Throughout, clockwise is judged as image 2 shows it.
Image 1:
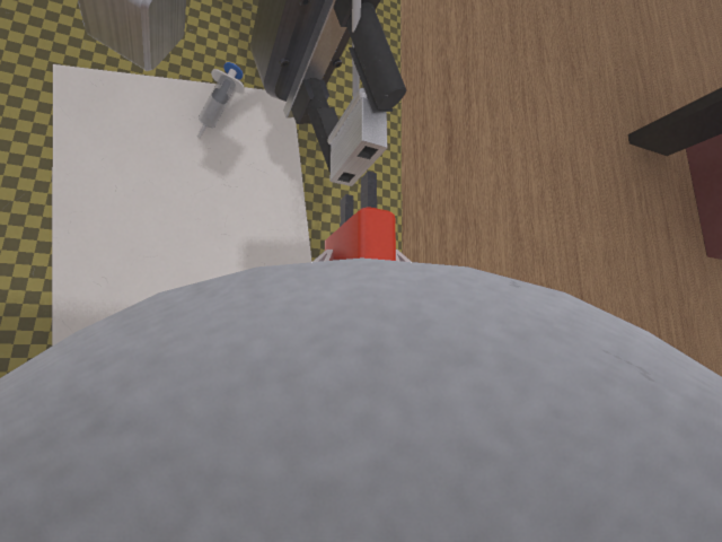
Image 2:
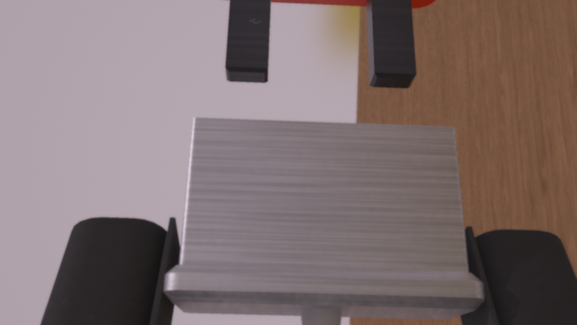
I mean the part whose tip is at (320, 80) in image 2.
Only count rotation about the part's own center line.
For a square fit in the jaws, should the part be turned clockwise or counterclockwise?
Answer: Clockwise
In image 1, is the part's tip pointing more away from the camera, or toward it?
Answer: Away
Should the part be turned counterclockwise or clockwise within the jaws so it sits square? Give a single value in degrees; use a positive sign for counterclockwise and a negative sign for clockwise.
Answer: -25
